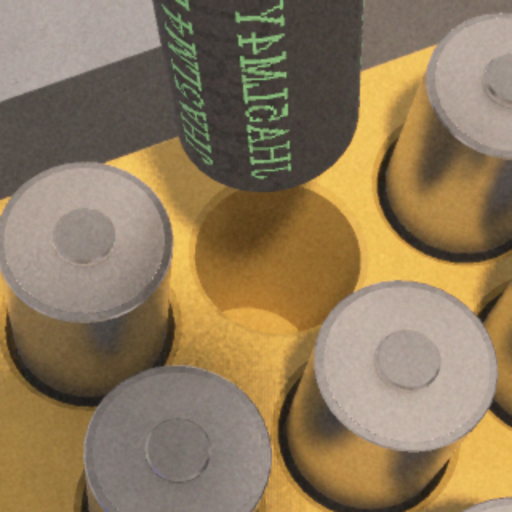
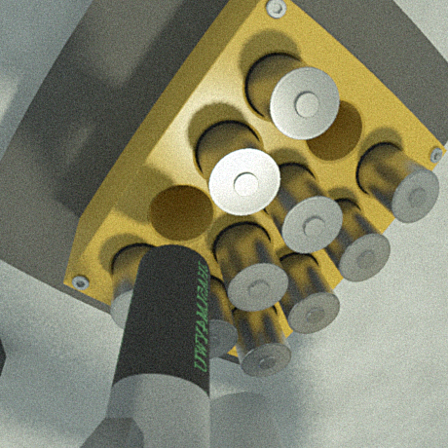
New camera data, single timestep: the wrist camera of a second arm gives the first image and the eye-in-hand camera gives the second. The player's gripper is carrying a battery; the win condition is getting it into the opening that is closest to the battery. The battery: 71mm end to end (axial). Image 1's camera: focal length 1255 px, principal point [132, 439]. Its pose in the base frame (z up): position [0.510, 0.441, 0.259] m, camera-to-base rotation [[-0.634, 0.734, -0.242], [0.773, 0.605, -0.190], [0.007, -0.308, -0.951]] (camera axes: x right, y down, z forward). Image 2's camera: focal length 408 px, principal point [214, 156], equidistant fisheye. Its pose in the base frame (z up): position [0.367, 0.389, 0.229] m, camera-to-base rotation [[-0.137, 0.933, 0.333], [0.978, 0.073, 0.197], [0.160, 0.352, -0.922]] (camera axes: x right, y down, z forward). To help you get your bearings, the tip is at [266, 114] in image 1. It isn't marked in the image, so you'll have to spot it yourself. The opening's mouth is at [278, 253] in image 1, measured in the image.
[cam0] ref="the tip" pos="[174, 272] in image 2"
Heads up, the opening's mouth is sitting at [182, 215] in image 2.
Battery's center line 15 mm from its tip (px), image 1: [260, 30]
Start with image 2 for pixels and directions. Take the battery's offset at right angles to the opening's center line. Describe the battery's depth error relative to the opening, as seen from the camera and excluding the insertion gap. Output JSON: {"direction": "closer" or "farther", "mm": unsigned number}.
{"direction": "farther", "mm": 0.6}
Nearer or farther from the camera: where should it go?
nearer
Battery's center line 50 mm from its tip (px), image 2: [157, 423]
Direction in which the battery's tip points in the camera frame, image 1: [0.14, 0.35, 0.93]
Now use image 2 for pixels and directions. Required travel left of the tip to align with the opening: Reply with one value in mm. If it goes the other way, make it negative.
-5.3
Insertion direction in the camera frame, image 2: [-0.16, -0.35, 0.92]
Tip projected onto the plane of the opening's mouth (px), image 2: [167, 218]
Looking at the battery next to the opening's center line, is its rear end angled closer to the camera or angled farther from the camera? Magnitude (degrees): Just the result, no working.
Farther, 1°
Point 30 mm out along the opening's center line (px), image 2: [191, 263]
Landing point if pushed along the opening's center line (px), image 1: [242, 241]
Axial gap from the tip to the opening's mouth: 32.0 mm
